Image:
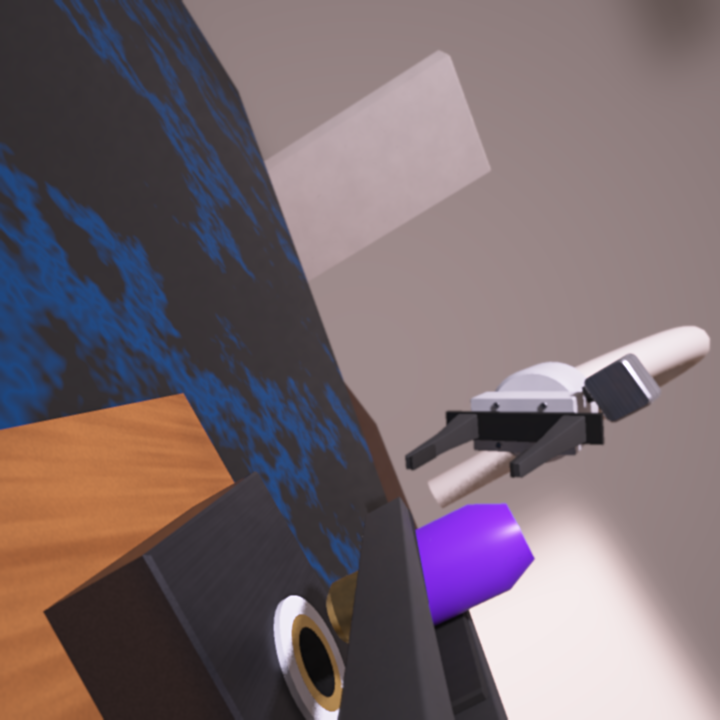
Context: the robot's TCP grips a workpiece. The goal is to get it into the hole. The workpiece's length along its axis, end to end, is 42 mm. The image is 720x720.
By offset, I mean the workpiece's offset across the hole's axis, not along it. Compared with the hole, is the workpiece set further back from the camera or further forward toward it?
Further forward

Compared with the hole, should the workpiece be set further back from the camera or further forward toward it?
Further back

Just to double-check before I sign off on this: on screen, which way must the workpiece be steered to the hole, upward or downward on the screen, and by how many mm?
Downward, 5.5 mm

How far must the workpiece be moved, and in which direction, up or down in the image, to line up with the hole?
5.5 mm down

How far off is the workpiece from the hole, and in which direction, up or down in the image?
5.5 mm up

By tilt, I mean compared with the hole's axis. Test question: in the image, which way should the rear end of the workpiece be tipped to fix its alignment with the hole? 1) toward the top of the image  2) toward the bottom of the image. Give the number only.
1

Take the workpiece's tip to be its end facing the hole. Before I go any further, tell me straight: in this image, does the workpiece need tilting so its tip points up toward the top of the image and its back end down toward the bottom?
No
